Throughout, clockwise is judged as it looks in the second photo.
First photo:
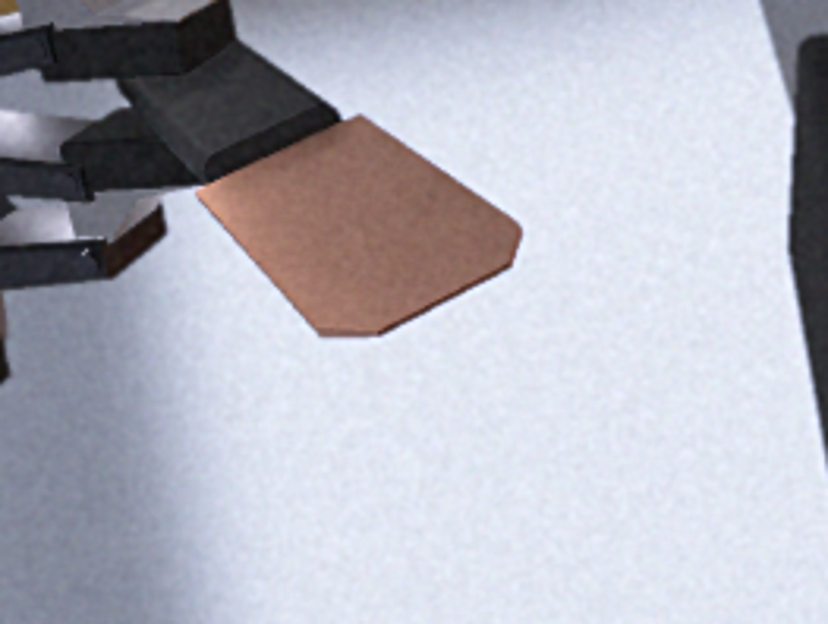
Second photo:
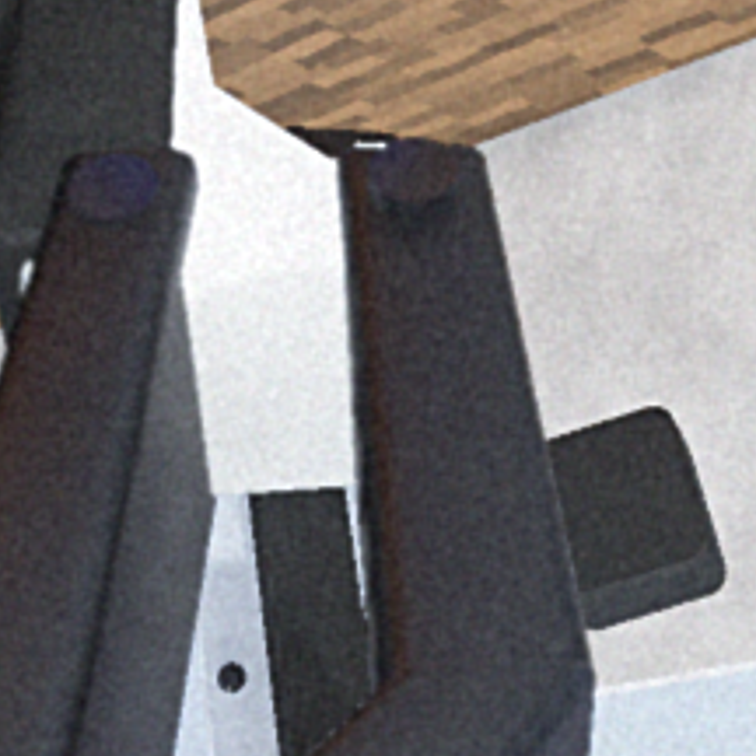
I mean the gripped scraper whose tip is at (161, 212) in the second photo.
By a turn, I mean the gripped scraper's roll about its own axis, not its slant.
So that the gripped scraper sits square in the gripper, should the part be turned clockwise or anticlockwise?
Anticlockwise
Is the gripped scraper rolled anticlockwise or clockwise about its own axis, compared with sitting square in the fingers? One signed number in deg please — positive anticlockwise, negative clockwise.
-11
